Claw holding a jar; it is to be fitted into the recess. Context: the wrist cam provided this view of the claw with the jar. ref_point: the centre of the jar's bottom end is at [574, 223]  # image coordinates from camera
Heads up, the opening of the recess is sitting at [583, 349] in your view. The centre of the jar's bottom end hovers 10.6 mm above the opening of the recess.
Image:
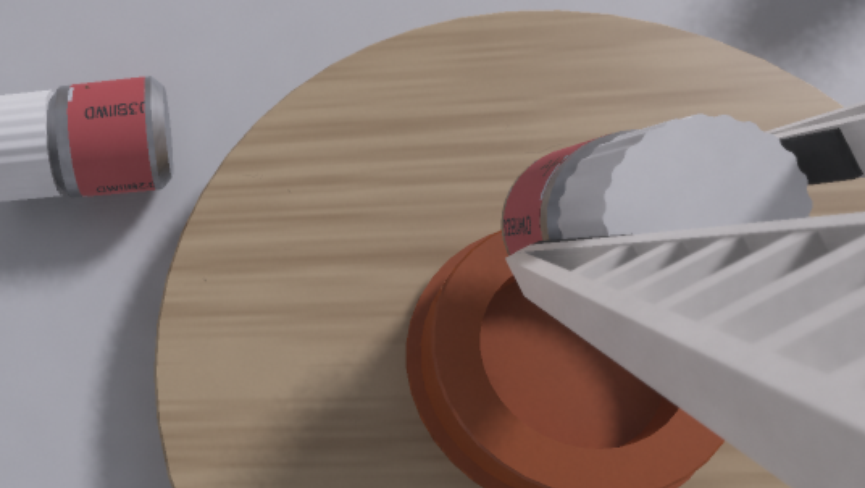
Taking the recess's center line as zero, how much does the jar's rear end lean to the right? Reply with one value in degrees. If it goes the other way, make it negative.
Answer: 1

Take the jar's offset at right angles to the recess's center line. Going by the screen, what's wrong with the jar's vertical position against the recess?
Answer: It's high

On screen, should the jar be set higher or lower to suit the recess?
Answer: lower

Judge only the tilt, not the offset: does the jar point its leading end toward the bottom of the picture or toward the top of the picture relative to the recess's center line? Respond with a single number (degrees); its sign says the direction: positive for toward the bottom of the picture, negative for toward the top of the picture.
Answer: -19

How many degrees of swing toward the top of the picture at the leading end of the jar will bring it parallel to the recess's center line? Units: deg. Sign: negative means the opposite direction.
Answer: -19
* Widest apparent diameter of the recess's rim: 217 px
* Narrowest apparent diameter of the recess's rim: 184 px
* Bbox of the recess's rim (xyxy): [480, 256, 691, 448]
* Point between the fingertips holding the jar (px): [628, 218]
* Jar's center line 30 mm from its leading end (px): [690, 213]
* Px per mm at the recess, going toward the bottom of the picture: 6.9
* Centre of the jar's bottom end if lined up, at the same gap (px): [611, 331]
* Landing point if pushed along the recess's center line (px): [550, 249]
